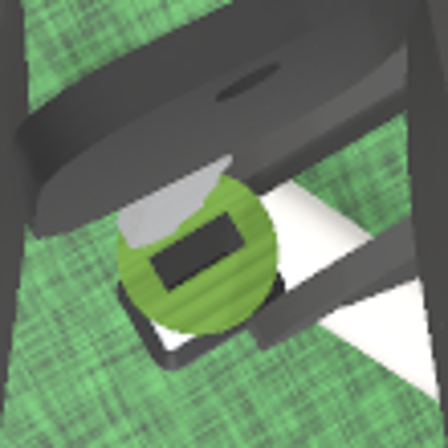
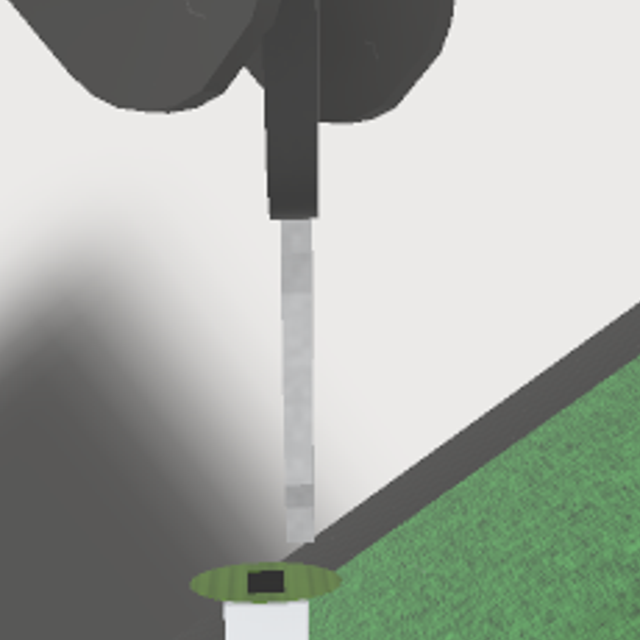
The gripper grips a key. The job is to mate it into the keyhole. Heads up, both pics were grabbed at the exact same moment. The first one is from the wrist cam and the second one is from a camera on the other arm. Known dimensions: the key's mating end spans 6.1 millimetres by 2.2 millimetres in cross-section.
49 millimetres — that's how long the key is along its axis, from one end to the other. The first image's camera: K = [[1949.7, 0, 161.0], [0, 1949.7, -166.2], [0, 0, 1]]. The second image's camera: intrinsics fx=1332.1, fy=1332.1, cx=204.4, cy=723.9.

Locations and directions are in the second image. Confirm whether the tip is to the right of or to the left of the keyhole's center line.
Right

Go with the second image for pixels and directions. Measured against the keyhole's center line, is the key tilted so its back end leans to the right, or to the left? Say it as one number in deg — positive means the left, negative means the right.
0.2

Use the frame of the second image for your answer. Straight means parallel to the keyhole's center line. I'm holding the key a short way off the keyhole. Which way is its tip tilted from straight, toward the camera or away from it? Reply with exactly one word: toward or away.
away

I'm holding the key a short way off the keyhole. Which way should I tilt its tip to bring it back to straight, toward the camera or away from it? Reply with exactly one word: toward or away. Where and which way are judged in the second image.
toward

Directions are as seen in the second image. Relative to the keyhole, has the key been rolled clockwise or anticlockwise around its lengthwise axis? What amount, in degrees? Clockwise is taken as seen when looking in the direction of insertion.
2.7° clockwise

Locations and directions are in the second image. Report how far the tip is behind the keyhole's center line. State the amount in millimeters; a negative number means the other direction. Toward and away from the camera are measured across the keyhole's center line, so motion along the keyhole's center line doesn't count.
1.7

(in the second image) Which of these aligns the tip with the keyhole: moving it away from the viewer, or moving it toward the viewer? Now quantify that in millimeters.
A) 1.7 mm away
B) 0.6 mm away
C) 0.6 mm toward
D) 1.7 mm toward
D

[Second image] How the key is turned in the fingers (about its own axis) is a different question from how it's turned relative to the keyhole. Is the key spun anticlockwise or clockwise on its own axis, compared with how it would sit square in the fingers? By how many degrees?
27.9° anticlockwise
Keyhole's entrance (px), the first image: (197, 251)
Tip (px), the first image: (157, 224)
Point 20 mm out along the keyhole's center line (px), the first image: (193, 214)
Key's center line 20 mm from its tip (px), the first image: (185, 162)
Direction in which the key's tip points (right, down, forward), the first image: [-0.09, 0.38, 0.92]
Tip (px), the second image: (300, 538)
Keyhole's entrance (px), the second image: (265, 582)
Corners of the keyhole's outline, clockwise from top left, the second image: (247, 571), (283, 570), (284, 593), (247, 594)
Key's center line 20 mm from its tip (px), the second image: (297, 281)
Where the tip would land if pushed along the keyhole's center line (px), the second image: (300, 575)
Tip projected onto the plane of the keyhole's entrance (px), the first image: (158, 230)
